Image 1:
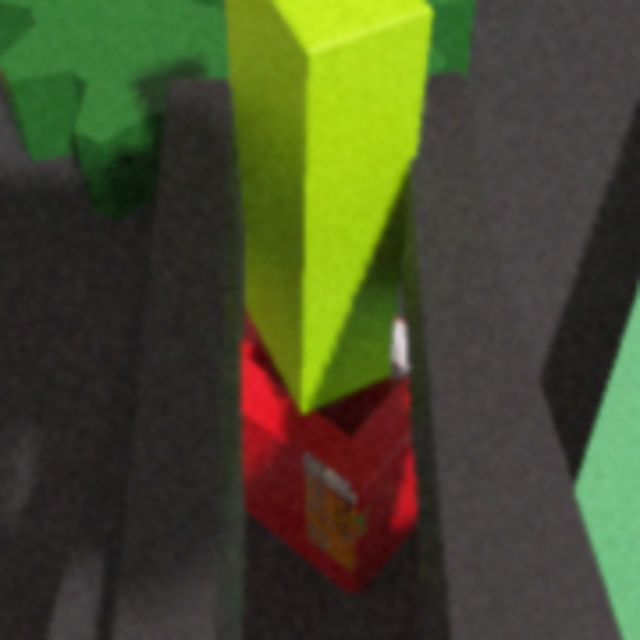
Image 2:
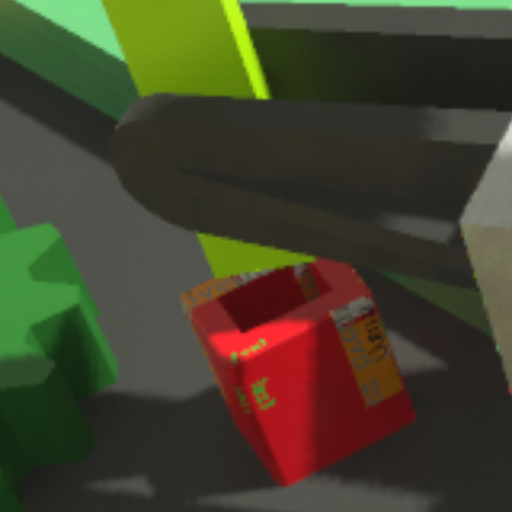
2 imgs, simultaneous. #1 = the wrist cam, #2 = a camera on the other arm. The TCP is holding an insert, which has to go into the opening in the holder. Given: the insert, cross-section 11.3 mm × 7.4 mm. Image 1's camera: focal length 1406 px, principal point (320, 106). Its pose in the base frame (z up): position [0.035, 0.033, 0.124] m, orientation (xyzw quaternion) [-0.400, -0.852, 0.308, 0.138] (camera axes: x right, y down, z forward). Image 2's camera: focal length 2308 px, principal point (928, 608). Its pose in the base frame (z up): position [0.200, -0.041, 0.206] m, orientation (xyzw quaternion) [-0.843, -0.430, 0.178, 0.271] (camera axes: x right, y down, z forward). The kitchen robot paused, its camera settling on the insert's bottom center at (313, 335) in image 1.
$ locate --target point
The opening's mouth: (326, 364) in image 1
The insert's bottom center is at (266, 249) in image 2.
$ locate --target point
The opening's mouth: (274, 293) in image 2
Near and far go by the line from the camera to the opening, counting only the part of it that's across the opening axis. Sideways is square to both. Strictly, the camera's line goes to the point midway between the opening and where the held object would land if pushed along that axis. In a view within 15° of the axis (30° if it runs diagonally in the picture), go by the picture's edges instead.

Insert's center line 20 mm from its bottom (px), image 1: (318, 178)
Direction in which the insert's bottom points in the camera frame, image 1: [-0.02, 0.64, 0.77]
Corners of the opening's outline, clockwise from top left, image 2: (215, 297), (305, 254), (333, 290), (242, 334)
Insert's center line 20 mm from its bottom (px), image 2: (211, 107)
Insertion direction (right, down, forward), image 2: [0.07, 0.61, 0.79]
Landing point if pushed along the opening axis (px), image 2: (287, 302)
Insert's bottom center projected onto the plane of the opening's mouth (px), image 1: (314, 387)

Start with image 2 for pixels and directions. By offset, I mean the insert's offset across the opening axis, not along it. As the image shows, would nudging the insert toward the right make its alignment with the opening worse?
Yes

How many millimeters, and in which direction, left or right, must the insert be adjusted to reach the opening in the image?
1.0 mm, left

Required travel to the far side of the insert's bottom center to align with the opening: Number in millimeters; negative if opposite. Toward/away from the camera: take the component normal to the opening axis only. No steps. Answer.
2.1

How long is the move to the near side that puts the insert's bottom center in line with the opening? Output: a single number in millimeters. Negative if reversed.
-2.1

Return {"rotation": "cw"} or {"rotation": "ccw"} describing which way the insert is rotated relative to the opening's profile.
{"rotation": "cw"}

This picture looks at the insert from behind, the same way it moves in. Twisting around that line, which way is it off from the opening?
Clockwise.

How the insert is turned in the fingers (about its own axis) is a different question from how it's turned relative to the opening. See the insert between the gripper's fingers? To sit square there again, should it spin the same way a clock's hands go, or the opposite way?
It should spin the same way as a clock's hands, by 25°.

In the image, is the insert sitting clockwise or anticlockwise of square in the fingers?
anticlockwise

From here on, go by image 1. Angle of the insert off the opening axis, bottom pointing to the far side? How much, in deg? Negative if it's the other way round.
-1

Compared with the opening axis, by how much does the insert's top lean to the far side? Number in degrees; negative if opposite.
1
